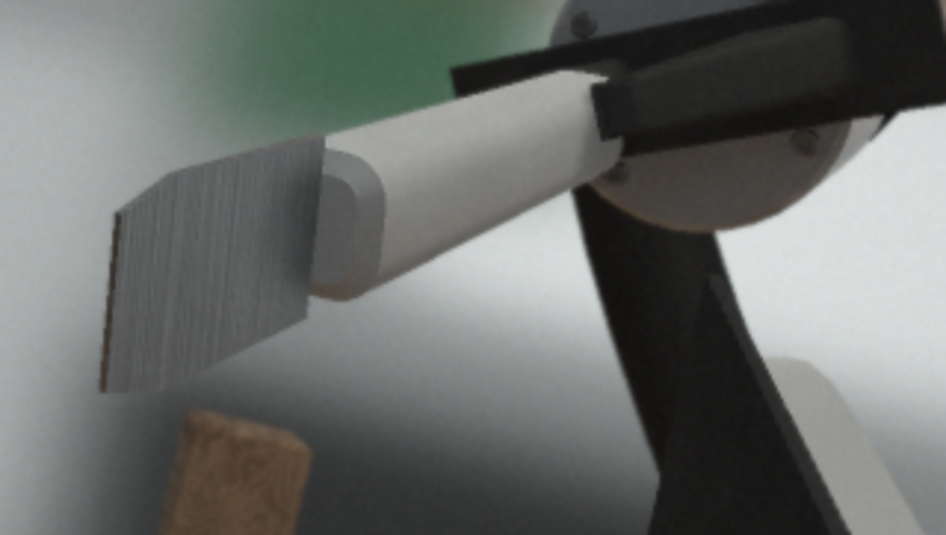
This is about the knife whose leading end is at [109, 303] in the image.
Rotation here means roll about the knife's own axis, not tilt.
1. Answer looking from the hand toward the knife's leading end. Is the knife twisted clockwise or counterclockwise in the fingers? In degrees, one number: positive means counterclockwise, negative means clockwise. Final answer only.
20
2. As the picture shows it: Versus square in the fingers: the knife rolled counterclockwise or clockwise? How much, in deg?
clockwise, 20 degrees
